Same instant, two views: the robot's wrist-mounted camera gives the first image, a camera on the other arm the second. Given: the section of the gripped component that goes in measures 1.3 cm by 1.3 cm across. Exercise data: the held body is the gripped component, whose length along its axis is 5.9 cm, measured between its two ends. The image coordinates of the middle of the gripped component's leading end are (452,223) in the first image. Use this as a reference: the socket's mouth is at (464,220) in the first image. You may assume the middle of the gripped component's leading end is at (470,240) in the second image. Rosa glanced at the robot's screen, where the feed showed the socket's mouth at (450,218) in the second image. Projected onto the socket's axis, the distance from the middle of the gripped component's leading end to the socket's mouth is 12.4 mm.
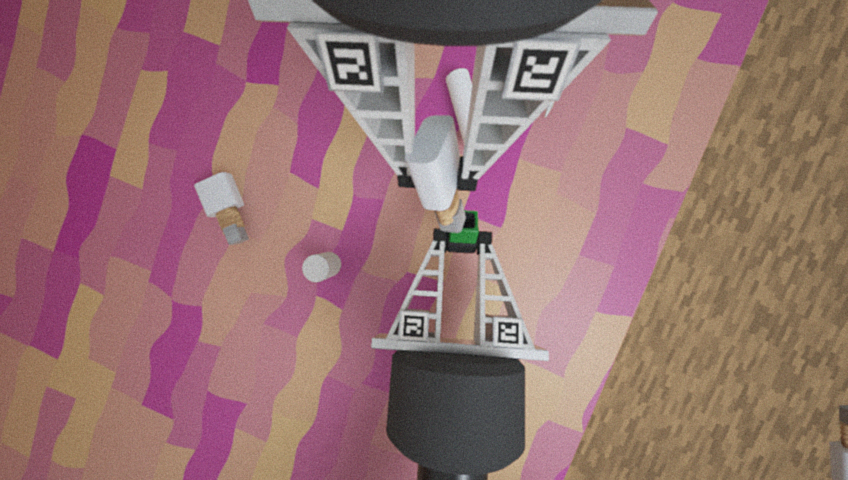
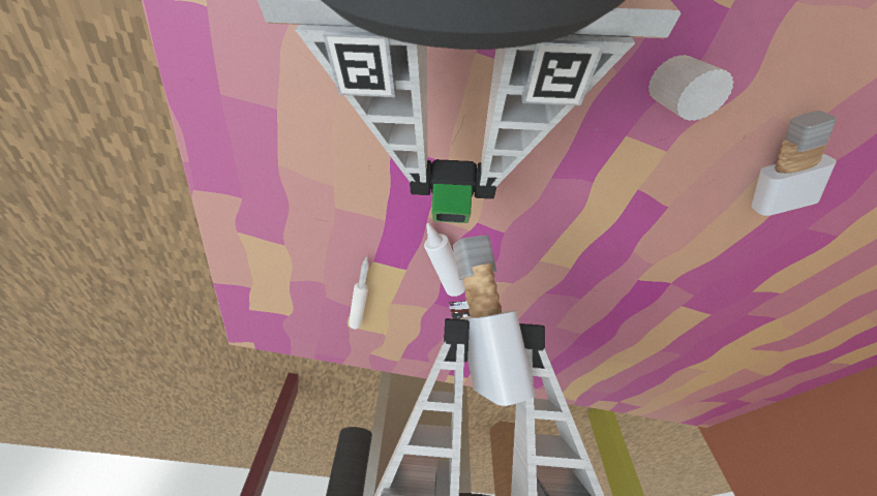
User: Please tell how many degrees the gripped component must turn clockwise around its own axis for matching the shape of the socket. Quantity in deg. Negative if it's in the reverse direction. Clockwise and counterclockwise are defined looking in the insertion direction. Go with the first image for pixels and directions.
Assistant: -15
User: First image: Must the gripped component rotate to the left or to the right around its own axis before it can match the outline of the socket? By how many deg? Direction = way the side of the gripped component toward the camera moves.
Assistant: Right, 15°
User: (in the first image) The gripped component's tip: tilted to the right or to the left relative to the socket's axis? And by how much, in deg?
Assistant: Right, 14°
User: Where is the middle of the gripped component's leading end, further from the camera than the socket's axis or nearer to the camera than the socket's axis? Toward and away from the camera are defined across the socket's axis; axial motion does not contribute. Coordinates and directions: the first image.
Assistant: Nearer
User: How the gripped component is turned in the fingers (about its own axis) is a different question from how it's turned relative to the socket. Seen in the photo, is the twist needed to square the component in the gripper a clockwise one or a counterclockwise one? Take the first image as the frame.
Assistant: It's a counterclockwise twist.
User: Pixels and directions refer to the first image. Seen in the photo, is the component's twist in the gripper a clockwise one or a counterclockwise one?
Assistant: It's a clockwise twist.
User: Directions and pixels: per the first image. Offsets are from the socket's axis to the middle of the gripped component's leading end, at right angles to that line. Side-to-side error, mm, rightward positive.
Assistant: -6.7 mm
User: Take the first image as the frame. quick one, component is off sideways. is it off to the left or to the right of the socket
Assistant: to the left
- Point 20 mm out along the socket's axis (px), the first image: (468,198)
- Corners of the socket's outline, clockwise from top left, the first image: (454,211), (475,212), (475,229), (454,227)
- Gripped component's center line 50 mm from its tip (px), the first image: (434,154)
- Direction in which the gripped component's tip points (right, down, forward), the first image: [0.24, 0.56, 0.79]
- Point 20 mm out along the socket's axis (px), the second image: (448,261)
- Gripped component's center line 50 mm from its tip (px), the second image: (496,367)
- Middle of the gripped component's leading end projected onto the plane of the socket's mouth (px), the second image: (471,211)
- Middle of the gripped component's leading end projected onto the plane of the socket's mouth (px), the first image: (451,236)
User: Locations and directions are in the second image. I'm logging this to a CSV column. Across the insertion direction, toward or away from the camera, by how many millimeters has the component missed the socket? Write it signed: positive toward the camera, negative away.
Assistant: 12.8
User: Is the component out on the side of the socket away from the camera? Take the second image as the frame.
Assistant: No
